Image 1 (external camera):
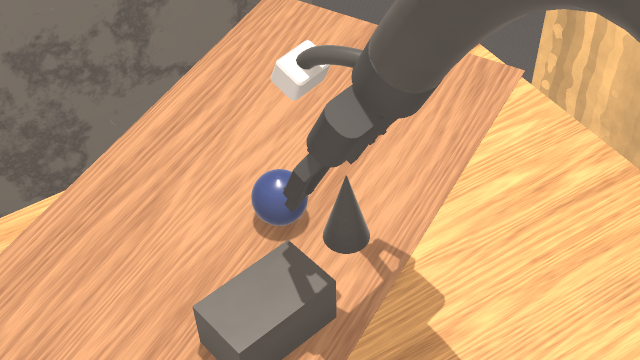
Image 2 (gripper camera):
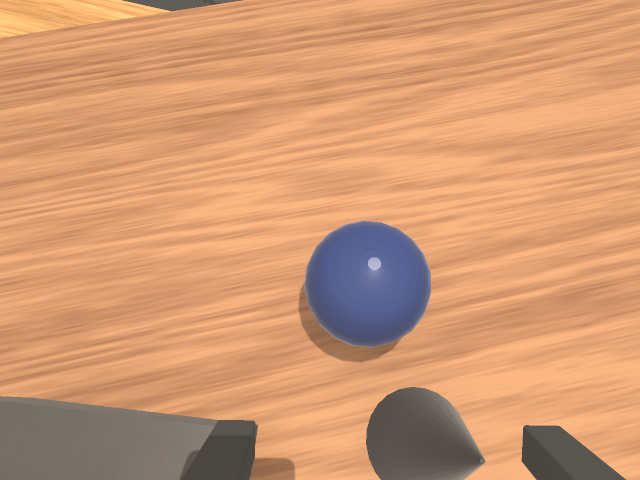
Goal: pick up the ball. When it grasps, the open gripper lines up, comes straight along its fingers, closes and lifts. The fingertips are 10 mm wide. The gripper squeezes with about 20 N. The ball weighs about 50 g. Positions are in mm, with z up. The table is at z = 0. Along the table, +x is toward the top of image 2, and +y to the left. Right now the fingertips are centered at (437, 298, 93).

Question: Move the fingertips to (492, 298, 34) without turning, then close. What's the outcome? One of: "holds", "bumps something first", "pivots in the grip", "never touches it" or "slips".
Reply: holds
